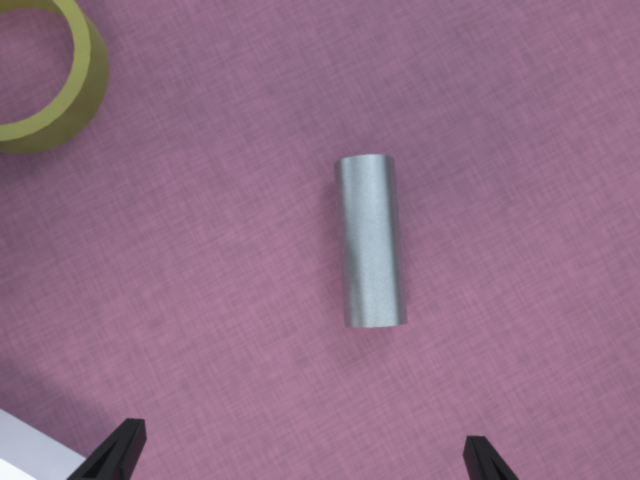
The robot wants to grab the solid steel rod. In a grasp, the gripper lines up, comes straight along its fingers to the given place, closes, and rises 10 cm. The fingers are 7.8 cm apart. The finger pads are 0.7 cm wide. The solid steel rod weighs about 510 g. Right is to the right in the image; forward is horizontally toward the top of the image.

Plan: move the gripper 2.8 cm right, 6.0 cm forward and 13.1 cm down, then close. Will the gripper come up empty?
No.

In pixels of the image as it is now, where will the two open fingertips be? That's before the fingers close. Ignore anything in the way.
(289, 239) and (441, 247)
